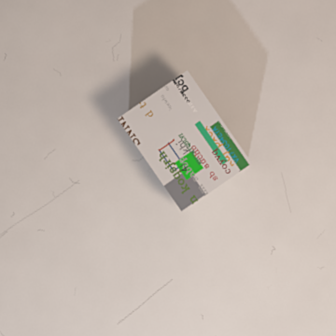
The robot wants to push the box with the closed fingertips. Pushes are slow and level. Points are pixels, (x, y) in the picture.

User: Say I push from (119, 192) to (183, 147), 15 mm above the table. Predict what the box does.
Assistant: It slides along with almost no turn.

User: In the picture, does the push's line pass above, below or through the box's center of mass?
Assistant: Through it

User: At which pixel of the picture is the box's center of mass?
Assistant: (185, 144)

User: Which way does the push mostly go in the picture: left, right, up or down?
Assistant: right
